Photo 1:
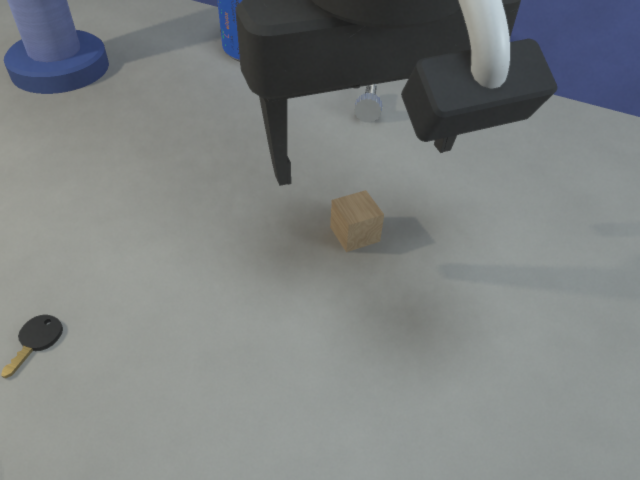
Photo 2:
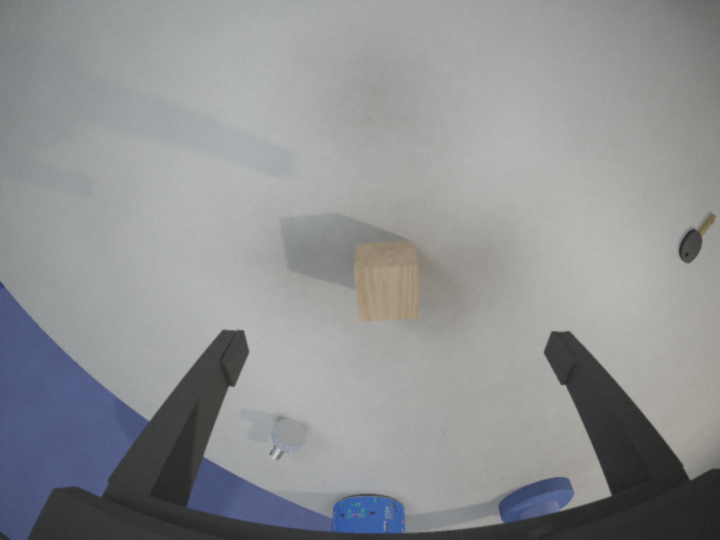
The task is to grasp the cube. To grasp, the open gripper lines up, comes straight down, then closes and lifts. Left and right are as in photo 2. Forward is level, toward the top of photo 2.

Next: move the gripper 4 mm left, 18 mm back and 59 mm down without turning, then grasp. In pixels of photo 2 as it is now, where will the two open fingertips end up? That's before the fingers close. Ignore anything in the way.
[282, 292] and [480, 295]

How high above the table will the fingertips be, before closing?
12 mm

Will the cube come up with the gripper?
Yes
